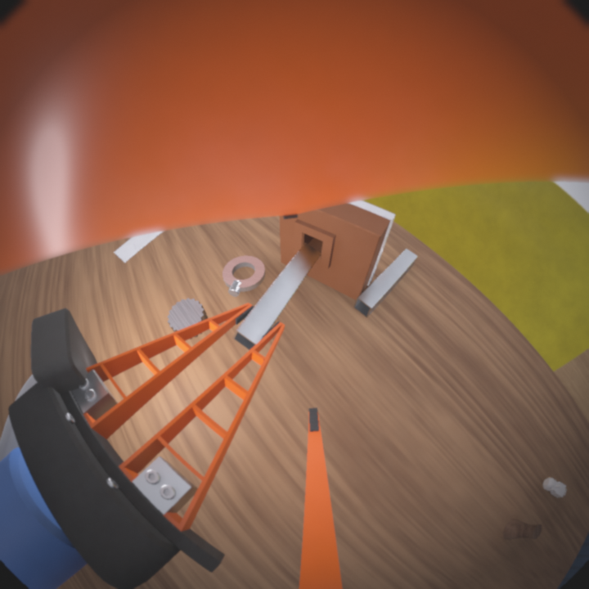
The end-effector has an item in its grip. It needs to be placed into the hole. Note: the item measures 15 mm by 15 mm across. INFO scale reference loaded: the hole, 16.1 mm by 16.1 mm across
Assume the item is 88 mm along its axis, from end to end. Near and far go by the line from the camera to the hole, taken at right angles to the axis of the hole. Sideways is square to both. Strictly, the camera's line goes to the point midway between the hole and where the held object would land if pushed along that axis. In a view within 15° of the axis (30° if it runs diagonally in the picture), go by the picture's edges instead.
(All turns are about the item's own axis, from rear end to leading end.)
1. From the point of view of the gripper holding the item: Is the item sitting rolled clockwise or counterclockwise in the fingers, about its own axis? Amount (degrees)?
Clockwise, 21 degrees
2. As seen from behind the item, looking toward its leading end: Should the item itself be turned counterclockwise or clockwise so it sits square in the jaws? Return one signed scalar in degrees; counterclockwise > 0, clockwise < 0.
21
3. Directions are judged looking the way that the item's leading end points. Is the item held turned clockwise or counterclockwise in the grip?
Clockwise
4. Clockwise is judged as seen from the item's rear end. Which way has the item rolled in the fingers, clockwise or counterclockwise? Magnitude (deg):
Clockwise, 21 degrees
